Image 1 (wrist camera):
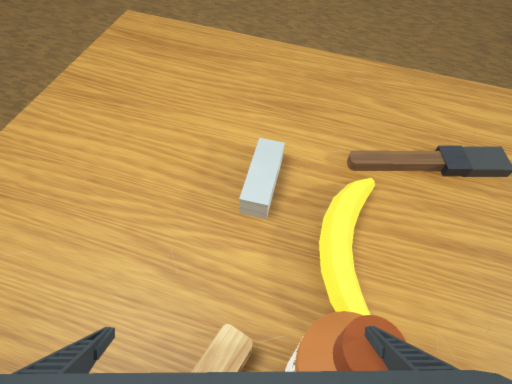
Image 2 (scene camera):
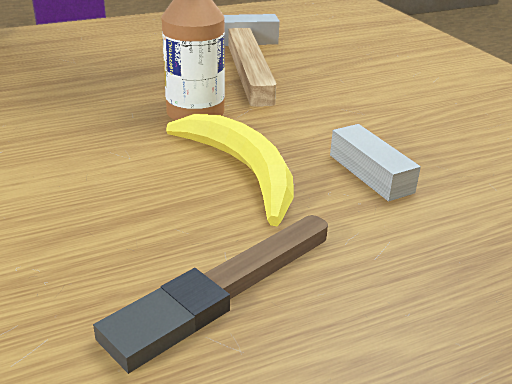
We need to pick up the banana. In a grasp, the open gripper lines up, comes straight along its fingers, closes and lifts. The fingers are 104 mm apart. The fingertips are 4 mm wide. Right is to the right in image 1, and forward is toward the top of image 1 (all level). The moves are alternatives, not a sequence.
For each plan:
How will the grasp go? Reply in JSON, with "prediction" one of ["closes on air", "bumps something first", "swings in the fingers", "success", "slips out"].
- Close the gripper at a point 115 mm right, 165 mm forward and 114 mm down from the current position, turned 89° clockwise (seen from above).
{"prediction": "slips out"}
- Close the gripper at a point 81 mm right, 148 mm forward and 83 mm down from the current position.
{"prediction": "closes on air"}
